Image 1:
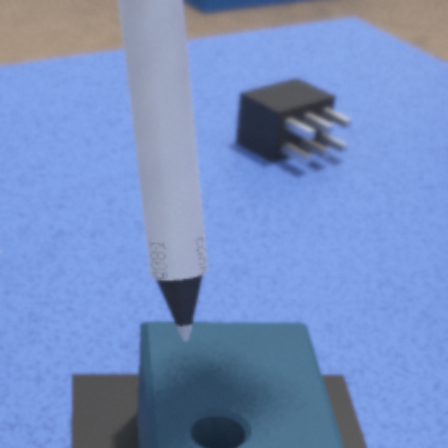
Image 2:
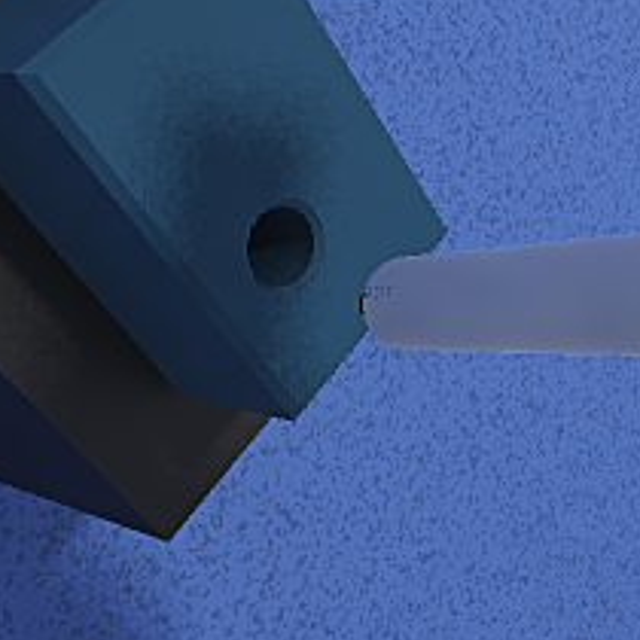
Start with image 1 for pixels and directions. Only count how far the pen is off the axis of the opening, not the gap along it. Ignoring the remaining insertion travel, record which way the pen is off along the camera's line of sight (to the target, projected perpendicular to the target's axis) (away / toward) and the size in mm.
Toward, 1 mm
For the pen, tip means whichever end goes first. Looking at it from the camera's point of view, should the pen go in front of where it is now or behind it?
behind
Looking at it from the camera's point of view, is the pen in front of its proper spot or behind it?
front
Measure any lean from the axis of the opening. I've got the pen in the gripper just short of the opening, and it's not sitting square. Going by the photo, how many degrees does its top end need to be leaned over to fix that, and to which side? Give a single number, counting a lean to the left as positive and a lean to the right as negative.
-10°
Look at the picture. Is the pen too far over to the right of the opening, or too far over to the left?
left
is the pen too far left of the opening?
yes
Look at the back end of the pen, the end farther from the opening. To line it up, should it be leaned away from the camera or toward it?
Toward it
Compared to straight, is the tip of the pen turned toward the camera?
Yes
